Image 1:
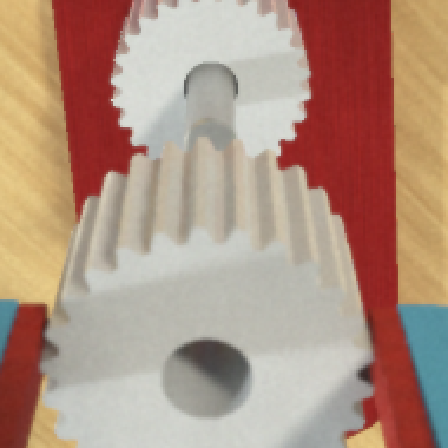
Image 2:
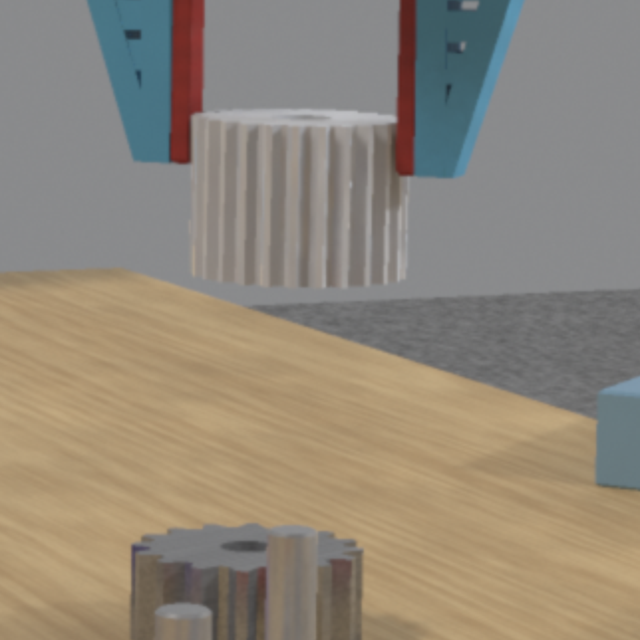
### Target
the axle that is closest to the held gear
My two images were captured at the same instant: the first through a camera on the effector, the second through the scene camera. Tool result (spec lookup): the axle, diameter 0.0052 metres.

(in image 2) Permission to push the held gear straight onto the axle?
Yes. It's lined up and straight, so slide it straight on.
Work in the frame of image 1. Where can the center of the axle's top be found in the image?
[210, 143]
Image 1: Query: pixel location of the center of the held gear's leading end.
[208, 268]
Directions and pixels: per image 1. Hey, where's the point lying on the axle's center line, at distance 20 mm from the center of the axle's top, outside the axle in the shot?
[209, 231]
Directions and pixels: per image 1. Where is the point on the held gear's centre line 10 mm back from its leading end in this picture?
[207, 332]
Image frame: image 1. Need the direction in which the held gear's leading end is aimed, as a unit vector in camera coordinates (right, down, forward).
[0.00, -0.33, 0.95]
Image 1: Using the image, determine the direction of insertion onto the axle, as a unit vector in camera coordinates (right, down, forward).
[0.00, -0.33, 0.95]
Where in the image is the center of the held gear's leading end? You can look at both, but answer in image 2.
[297, 274]
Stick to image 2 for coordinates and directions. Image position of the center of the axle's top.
[292, 529]
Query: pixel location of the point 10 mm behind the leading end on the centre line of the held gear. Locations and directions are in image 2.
[300, 177]
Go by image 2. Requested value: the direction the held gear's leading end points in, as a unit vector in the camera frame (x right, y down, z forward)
[-0.02, 0.99, 0.12]
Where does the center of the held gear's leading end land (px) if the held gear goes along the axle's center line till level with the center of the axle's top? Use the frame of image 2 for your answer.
[292, 529]
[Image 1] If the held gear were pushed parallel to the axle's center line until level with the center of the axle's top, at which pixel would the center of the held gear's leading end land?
[210, 144]
